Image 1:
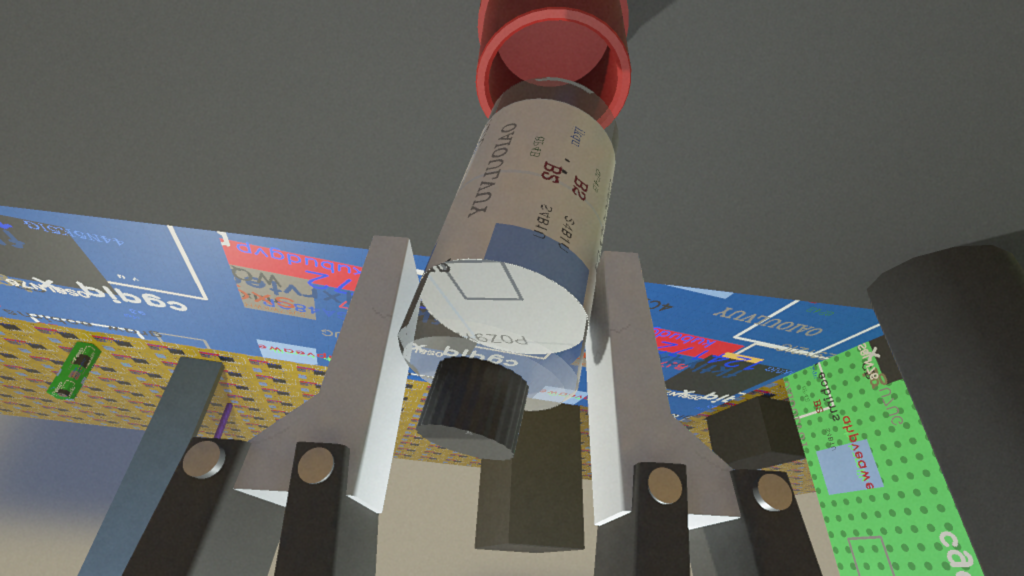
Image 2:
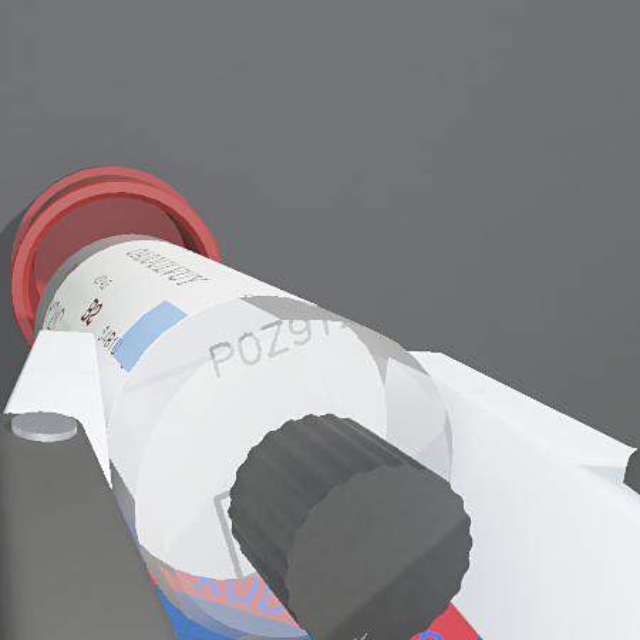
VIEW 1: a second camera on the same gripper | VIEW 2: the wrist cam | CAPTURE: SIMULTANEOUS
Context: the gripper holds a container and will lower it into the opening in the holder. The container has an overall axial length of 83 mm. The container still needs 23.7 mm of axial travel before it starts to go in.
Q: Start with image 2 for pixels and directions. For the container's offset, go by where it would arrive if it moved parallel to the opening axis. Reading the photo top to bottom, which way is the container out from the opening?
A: Toward the bottom
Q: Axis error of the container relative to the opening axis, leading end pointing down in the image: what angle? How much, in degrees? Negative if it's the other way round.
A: -1
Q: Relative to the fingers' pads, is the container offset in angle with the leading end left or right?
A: Left
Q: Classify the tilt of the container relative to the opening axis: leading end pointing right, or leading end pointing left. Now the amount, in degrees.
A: Left, 11°
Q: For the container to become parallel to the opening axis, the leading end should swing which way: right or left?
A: Right
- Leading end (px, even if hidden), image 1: [553, 133]
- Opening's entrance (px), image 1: [552, 88]
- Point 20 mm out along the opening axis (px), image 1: [552, 132]
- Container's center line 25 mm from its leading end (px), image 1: [534, 201]
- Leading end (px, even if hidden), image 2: [125, 326]
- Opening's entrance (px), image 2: [117, 288]
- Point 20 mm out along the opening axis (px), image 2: [124, 307]
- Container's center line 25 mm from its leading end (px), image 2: [167, 364]
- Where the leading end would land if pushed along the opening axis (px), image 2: [117, 301]
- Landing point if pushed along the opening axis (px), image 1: [553, 80]
